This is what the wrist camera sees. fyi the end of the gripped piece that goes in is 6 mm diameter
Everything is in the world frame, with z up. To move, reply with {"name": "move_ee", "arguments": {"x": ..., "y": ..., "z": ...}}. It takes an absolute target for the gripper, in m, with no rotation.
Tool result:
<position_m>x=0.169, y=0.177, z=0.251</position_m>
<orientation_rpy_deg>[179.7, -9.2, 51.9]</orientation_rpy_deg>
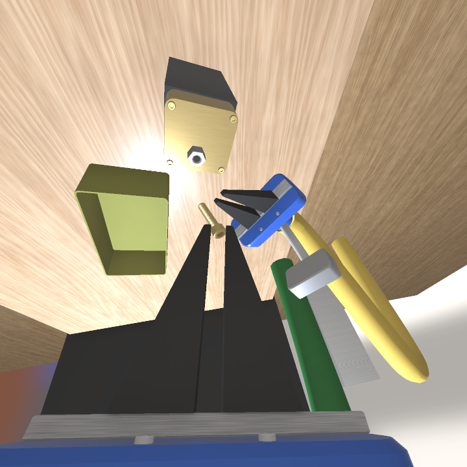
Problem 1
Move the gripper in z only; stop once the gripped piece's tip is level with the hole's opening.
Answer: {"name": "move_ee", "arguments": {"x": 0.169, "y": 0.177, "z": 0.183}}

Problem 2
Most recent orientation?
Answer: [179.7, -9.2, 51.9]
